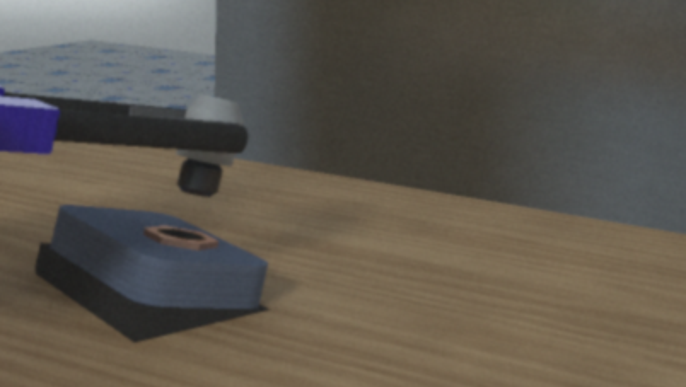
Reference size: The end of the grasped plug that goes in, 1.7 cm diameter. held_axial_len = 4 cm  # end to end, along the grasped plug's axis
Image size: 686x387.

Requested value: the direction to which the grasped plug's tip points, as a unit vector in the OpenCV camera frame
[-0.21, 0.97, -0.13]
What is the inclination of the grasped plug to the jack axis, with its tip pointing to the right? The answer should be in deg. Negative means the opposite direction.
-1.0
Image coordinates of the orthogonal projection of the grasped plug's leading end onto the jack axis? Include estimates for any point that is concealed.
[191, 192]
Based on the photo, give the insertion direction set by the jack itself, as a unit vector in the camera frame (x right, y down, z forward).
[-0.21, 0.98, -0.07]
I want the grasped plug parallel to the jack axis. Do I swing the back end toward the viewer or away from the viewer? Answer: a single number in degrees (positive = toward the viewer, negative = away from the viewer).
3.5
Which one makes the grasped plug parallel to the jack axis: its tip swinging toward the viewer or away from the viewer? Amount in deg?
away, 3.5°
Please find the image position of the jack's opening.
[181, 234]
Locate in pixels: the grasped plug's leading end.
[195, 194]
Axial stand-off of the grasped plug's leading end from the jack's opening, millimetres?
17 mm
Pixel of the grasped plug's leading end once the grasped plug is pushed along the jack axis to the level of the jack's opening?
[186, 236]
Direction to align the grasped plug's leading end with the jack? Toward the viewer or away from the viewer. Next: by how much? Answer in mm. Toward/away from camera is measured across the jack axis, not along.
Hard to tell from this view: somewhere between 3 mm toward and 13 mm away. I'd look again from closer, or from another side.
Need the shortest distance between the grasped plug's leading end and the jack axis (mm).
3 mm
